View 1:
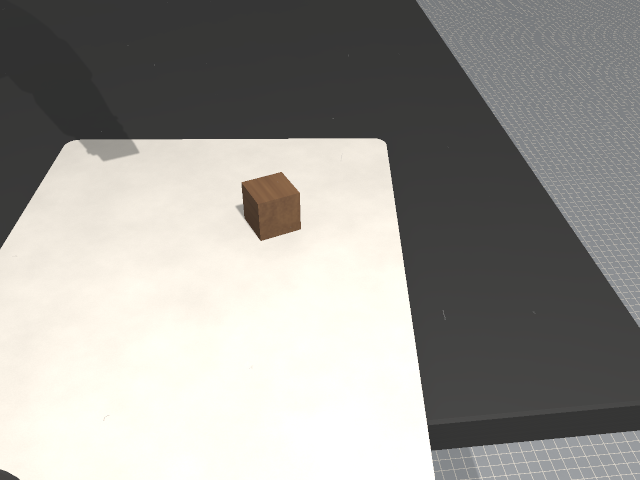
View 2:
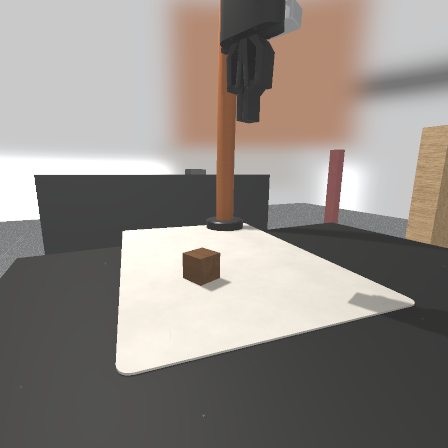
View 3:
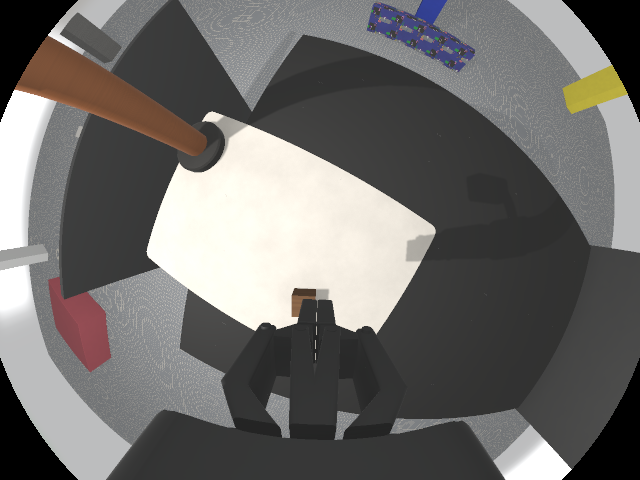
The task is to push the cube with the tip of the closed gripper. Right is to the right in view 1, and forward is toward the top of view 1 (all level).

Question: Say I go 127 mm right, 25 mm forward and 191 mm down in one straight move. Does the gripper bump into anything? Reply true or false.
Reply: false
